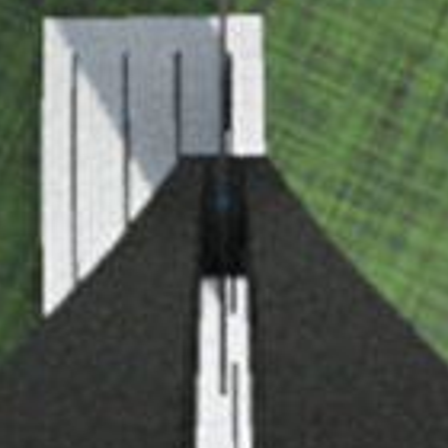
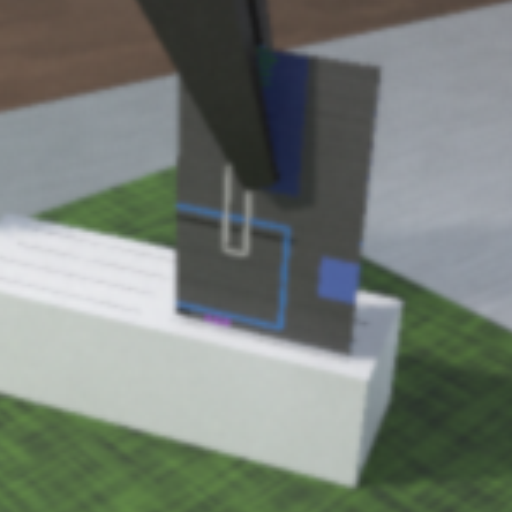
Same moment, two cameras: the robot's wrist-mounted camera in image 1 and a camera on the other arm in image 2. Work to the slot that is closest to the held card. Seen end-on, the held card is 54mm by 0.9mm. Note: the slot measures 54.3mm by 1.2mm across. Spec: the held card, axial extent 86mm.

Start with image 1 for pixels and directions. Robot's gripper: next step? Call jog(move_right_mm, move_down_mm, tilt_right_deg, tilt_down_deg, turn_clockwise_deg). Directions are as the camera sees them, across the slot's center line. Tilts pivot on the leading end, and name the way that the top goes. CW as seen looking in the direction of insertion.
jog(1.3, 0.2, 0, 0, -1)
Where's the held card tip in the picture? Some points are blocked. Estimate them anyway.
[225, 181]
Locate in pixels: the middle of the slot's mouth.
[231, 182]
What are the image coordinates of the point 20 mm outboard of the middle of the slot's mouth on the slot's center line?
[232, 179]
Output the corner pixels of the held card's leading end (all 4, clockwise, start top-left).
[223, 55], [227, 55], [227, 307], [223, 307]
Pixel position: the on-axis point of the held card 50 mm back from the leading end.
[224, 174]
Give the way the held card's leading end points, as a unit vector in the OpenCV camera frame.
[0.00, 0.17, 0.99]
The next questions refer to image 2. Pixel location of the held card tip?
[260, 334]
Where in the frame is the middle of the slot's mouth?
[258, 340]
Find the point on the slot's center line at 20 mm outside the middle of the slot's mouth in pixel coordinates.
[262, 280]
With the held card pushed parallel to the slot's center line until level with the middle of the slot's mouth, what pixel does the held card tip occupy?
[260, 337]
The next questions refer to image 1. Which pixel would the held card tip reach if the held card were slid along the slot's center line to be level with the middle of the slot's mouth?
[225, 181]
